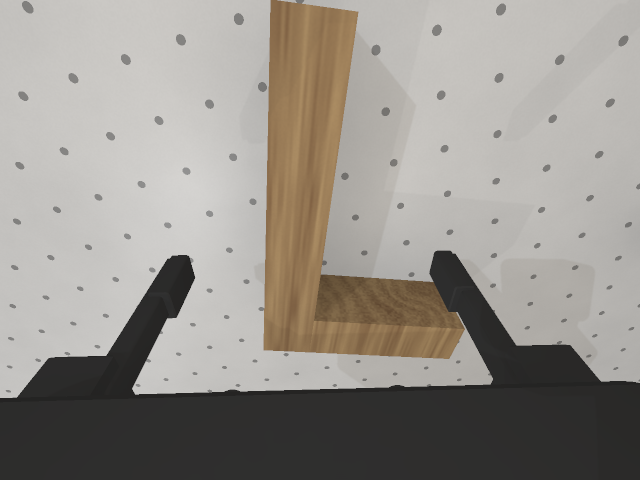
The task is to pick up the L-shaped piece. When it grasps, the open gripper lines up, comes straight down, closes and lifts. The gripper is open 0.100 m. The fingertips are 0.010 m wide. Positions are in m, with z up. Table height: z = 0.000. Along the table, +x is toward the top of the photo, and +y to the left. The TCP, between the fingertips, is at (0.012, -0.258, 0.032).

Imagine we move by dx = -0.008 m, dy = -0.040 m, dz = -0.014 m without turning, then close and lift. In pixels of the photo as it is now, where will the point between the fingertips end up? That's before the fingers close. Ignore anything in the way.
(397, 257)

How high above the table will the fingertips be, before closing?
0.018 m

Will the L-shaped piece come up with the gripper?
No

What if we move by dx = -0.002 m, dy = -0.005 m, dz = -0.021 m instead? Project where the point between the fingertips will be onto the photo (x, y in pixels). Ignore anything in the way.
(323, 241)

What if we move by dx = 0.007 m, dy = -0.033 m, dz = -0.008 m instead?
(388, 240)
